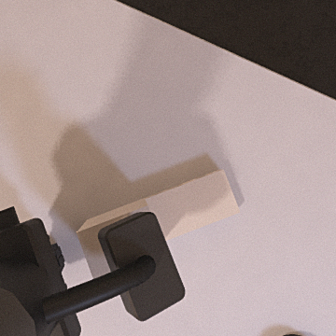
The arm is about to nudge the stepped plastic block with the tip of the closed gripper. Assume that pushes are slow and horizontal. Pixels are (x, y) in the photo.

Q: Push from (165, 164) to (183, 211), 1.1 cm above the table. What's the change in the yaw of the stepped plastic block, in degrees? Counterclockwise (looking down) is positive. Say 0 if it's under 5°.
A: -29

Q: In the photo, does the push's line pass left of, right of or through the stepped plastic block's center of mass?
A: Right of it

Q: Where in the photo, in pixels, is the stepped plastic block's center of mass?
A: (138, 229)
